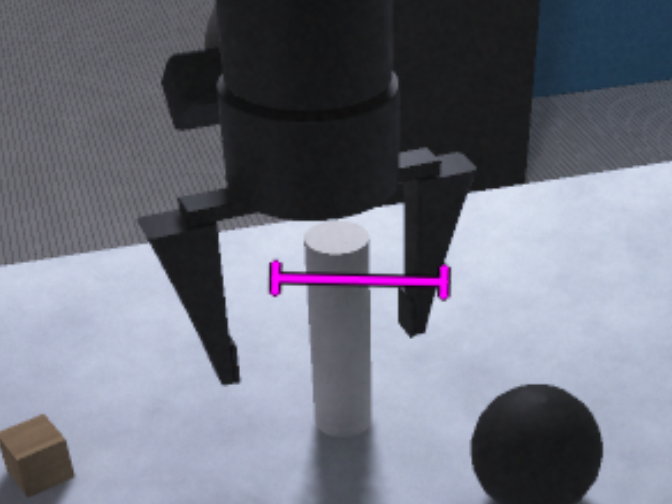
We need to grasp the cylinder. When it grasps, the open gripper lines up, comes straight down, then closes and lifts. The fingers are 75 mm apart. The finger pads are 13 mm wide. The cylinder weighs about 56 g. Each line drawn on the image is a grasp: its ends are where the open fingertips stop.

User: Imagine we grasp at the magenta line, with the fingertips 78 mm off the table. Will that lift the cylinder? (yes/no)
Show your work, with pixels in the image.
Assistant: Open fingertips: (275, 277) and (444, 282)
Way in: clear.
The fingers overlap it by 24 mm from their tips.
Width at the pads: 29 mm
Once gripped, the pads press on it about 5° from head-on.
Weight: about 56 g
Center of mass: (340, 333), 3 mm horizontally from the middle of where it's gripped
The pads can hold that.
Answer: yes
